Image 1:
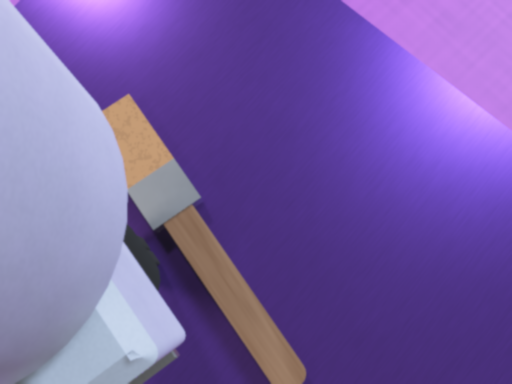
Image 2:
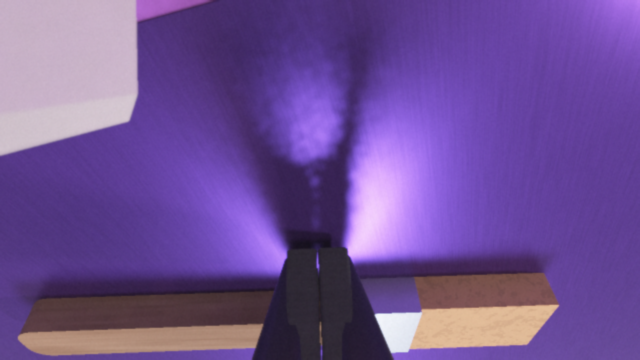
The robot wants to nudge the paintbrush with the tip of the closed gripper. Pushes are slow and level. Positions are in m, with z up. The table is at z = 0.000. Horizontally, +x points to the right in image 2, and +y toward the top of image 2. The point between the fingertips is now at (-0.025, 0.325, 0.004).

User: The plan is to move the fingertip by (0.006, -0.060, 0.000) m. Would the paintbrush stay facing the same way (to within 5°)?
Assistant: No
